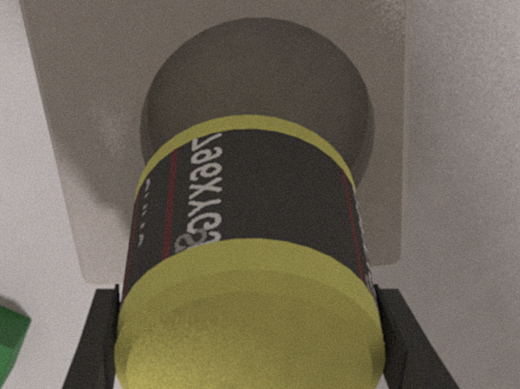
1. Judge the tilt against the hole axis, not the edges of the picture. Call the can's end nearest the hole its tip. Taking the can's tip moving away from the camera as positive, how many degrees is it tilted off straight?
-13°
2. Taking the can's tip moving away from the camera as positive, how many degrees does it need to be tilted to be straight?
13°
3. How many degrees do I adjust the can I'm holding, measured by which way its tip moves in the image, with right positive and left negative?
3°
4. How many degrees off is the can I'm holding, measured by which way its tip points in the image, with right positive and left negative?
-3°
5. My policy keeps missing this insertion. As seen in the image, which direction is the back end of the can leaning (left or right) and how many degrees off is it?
Right, 3 degrees
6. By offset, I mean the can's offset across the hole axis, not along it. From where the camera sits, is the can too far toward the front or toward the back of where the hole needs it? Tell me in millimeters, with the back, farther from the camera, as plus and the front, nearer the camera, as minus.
+10.2 mm
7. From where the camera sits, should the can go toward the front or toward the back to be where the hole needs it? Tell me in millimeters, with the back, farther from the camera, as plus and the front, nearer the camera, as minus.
-10.2 mm
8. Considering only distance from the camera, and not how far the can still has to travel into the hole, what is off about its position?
It is too far from the camera
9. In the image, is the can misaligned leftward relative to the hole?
Yes
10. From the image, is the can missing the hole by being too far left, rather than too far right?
Yes
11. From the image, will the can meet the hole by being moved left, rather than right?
No
